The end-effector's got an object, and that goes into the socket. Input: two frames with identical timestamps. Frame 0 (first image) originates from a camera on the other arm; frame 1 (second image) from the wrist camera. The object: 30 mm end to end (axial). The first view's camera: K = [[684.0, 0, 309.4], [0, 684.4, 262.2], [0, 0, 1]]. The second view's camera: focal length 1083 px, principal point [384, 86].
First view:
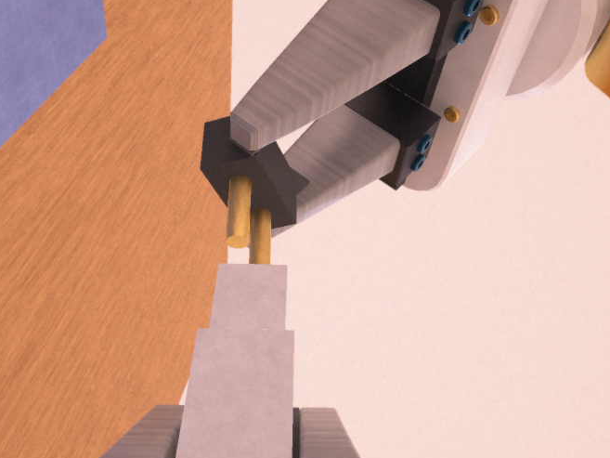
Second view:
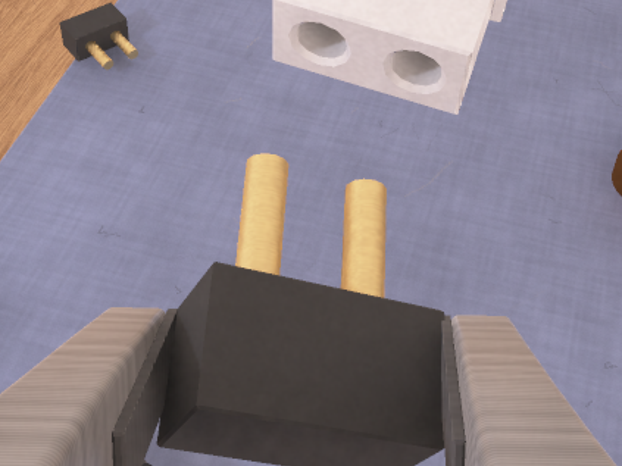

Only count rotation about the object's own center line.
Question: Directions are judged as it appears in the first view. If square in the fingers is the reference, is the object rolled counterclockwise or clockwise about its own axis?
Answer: Counterclockwise
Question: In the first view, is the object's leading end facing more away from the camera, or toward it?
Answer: Toward
